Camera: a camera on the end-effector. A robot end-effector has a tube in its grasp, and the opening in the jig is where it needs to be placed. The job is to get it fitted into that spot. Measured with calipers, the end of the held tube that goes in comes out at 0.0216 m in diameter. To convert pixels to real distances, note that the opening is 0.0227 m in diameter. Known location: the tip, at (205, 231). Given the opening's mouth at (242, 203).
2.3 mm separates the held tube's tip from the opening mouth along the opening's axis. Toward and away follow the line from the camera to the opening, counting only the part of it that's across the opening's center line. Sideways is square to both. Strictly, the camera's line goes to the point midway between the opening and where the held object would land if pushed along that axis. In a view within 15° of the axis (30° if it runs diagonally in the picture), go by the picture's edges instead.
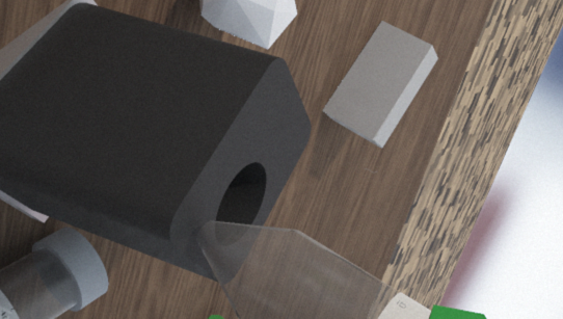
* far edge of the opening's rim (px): (258, 210)
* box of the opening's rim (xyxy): [215, 162, 266, 245]
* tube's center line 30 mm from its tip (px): (309, 298)
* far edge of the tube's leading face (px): (211, 232)
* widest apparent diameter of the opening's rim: 90 px
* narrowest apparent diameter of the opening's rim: 38 px
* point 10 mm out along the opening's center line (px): (275, 215)
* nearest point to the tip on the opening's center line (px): (250, 206)
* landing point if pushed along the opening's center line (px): (197, 228)

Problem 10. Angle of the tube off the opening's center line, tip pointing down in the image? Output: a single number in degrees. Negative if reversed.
-11

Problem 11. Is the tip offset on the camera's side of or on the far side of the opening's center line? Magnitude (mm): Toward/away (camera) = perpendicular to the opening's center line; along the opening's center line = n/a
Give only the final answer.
camera's side, 16.2 mm

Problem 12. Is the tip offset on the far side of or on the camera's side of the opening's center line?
camera's side
